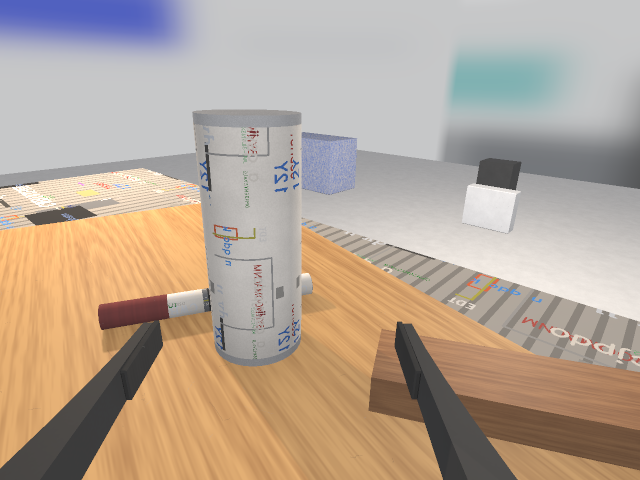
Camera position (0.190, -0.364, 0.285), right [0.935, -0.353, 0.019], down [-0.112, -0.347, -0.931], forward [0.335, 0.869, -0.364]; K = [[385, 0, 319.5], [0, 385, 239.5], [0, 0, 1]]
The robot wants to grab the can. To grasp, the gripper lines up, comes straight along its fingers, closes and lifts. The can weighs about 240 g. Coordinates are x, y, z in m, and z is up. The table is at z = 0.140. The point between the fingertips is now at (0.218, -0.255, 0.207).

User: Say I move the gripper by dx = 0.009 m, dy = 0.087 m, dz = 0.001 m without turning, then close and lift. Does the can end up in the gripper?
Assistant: Yes.

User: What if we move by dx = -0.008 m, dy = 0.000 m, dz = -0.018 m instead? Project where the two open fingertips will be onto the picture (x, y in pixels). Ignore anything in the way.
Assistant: (143, 381) and (370, 381)

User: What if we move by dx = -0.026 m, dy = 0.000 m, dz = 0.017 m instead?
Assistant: (60, 302) and (325, 304)

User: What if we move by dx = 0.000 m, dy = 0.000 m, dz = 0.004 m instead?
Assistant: (160, 323) and (396, 324)

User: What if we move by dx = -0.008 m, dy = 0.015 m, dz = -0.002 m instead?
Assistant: (140, 318) and (355, 318)

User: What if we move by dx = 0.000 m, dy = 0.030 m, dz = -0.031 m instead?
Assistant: (171, 355) and (353, 355)

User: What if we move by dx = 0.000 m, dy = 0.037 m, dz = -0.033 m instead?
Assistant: (171, 349) and (347, 350)

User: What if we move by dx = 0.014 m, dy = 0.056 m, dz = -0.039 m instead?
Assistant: (201, 330) and (356, 331)
